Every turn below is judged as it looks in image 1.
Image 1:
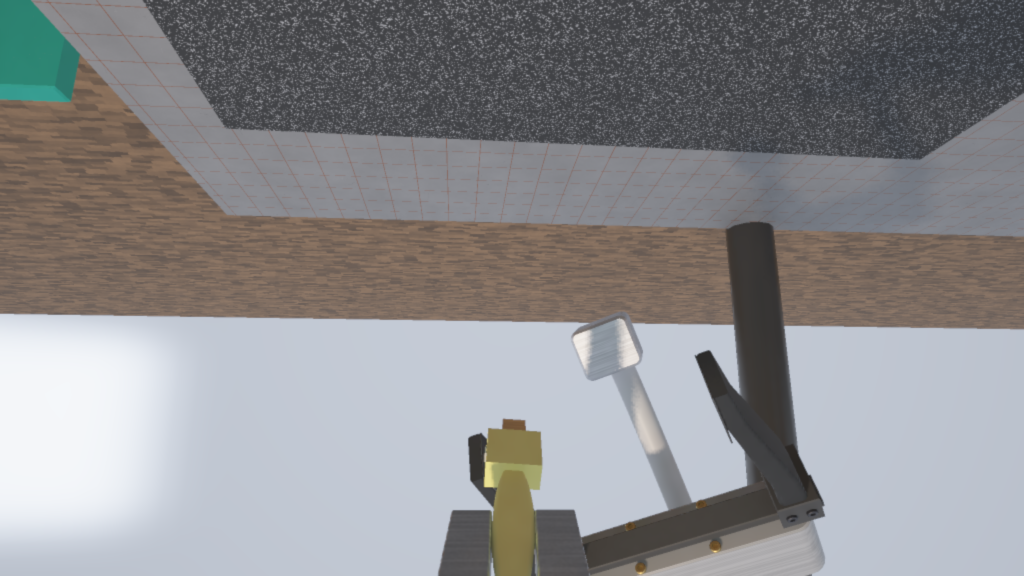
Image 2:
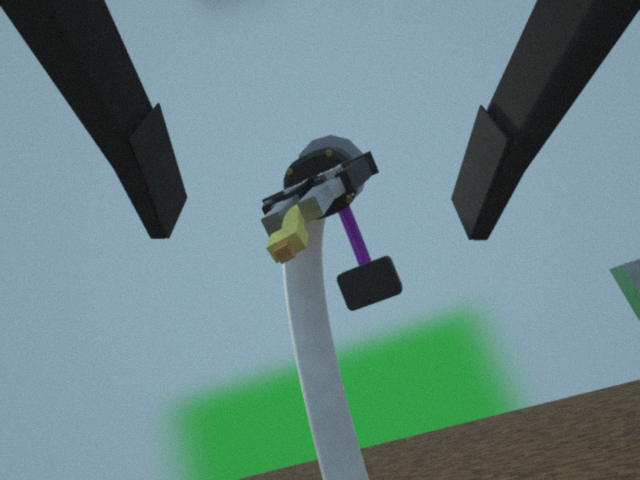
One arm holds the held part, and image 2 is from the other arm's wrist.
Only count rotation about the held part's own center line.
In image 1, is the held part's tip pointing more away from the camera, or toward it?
Away
